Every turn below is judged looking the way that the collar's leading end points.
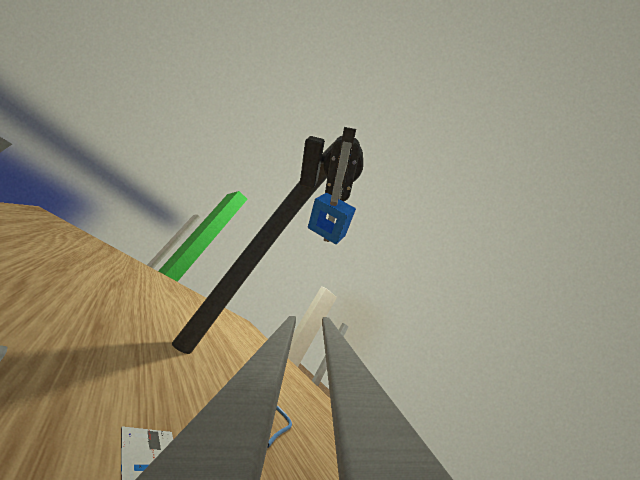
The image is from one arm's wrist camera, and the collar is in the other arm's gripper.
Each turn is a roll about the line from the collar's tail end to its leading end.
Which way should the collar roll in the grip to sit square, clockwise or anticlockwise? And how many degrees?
6.7° clockwise
